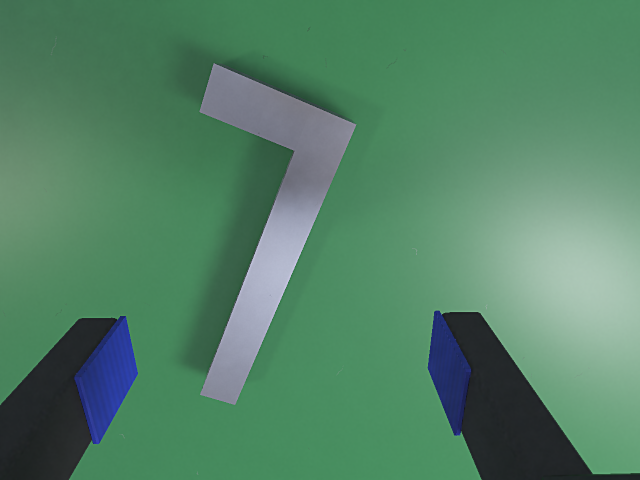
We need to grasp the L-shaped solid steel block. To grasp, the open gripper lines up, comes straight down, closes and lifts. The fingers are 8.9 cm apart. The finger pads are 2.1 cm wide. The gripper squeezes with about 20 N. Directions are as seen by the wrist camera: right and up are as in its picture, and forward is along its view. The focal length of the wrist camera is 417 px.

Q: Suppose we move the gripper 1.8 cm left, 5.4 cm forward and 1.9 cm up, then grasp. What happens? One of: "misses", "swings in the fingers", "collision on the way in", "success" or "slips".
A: misses

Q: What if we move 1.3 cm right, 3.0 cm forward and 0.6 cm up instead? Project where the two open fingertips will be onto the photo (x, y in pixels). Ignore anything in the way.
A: [203, 307] and [442, 303]

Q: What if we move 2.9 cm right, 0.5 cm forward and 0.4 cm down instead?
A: [235, 353] and [520, 348]
